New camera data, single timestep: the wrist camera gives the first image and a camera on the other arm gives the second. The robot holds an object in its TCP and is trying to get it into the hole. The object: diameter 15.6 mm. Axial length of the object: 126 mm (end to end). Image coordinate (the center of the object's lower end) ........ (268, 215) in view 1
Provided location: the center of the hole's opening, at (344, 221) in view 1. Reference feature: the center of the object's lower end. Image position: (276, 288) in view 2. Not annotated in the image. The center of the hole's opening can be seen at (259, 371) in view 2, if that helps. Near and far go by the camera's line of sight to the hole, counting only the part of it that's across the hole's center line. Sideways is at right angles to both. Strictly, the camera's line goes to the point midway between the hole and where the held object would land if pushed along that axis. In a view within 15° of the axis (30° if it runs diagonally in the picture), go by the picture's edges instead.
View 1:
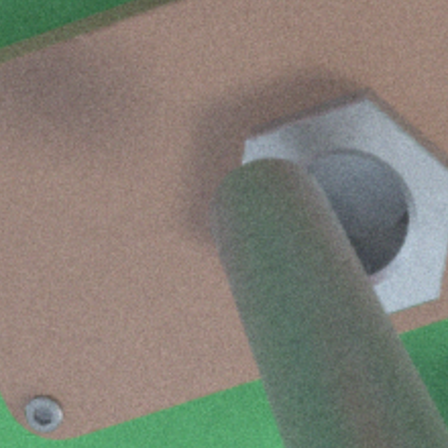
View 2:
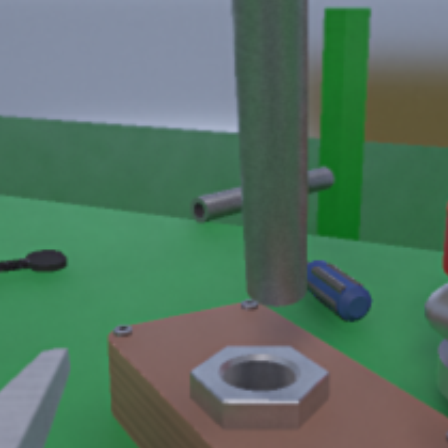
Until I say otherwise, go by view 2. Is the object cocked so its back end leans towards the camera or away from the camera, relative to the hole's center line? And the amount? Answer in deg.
16° towards
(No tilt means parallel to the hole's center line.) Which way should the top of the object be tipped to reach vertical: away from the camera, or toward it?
away
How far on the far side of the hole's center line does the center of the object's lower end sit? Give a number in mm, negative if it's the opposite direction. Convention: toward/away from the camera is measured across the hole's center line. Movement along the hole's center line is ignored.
9.3
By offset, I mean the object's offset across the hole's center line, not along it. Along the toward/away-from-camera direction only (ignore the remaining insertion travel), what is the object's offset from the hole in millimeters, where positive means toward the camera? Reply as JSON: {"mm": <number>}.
{"mm": -9.3}
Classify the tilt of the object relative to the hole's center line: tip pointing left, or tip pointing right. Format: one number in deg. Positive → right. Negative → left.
2
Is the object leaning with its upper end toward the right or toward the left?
Its upper end is leaning toward the left.
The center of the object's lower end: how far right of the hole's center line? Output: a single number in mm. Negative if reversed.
4.1
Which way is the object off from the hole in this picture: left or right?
right
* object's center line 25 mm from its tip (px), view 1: (301, 291)
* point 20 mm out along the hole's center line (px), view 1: (332, 262)
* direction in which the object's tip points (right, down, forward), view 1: [-0.24, -0.49, 0.84]
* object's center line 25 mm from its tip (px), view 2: (274, 202)
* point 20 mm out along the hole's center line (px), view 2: (260, 297)
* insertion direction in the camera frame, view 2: [0.00, 0.95, 0.30]
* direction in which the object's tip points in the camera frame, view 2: [0.05, 0.83, 0.55]
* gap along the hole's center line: 19.0 mm
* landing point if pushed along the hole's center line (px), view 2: (275, 356)
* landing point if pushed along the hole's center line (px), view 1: (284, 178)
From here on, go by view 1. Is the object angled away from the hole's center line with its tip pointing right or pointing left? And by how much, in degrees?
16° left
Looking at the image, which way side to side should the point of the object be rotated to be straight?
Right
